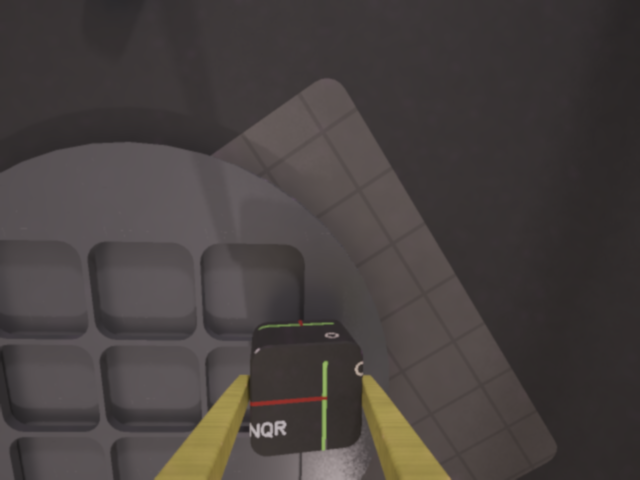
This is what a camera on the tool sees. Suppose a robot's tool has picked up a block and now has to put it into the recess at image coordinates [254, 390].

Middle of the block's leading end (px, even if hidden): (299,365)
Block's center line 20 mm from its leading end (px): (304,383)
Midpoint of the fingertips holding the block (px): (305,385)
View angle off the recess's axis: 37°
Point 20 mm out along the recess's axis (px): (248,414)
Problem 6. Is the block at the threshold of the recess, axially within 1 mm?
No
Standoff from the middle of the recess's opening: 12 mm
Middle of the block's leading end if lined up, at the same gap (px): (251,404)
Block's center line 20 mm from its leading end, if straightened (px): (298,388)
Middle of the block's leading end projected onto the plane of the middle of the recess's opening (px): (300,353)
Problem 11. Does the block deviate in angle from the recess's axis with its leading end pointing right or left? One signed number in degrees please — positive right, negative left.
-7
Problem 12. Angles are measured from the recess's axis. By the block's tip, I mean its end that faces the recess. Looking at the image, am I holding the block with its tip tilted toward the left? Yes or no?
Yes
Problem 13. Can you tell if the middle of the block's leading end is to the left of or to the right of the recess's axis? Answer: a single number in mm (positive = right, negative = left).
24
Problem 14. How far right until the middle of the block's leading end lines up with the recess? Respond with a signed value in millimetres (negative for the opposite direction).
-24
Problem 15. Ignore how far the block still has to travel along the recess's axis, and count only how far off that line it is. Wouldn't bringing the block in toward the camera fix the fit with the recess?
No
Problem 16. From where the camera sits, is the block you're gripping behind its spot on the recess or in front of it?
In front
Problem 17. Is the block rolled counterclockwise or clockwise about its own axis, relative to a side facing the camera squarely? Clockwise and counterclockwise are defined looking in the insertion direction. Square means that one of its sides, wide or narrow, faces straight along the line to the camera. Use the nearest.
Clockwise
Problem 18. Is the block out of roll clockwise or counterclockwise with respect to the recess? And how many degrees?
0°
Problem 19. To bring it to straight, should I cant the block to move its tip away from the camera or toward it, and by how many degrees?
Tip toward the camera, 8°
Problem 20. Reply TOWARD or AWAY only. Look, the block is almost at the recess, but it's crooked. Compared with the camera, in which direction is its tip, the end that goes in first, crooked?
AWAY
